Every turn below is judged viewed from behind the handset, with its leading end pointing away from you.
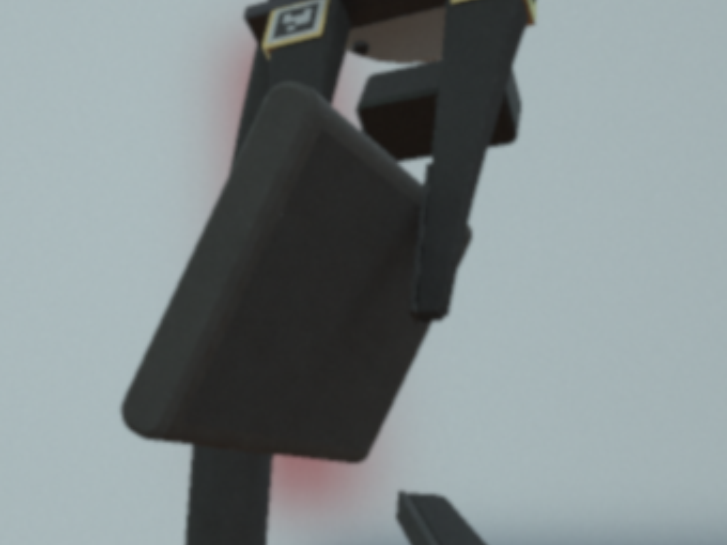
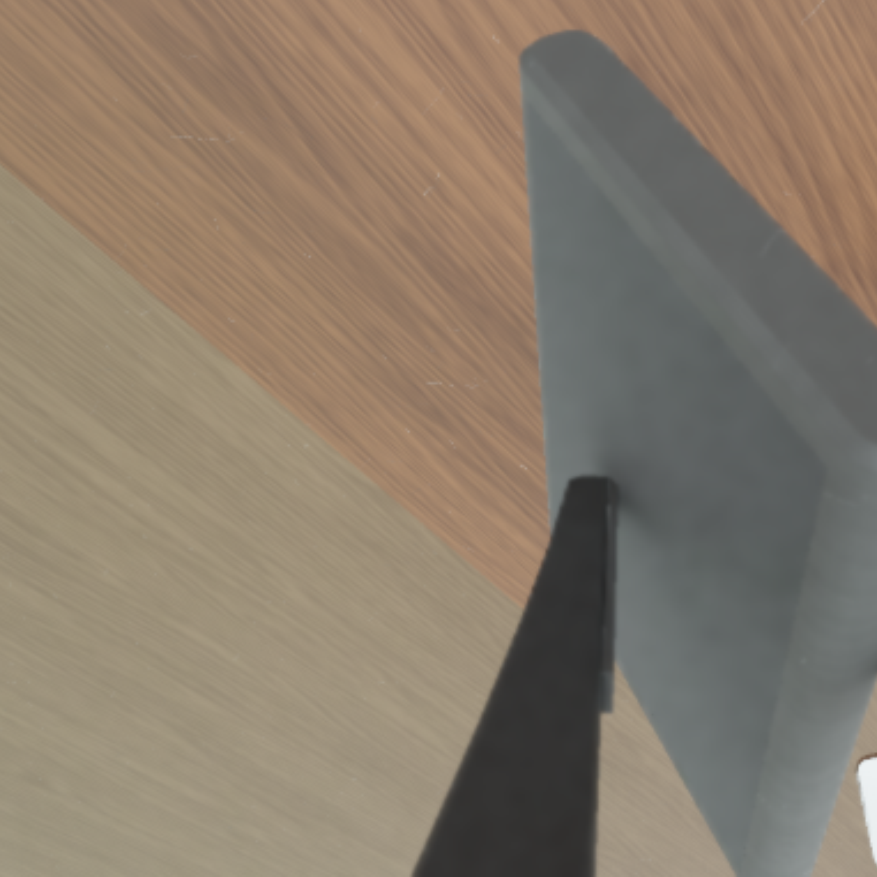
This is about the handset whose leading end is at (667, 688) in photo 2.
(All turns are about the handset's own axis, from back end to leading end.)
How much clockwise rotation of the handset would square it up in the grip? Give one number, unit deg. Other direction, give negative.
30
